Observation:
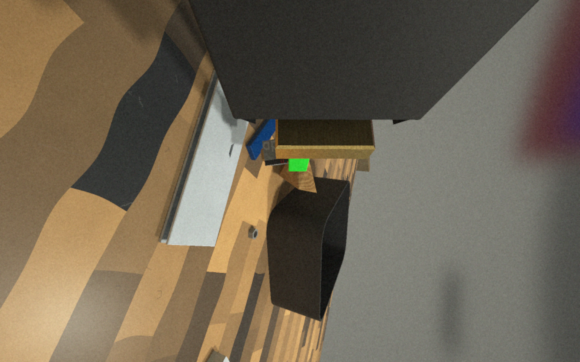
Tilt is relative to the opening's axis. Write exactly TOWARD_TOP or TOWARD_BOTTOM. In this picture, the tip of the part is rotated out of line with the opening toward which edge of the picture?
TOWARD_BOTTOM
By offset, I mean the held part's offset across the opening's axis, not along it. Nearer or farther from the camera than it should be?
farther
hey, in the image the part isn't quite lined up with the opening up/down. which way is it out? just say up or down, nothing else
down
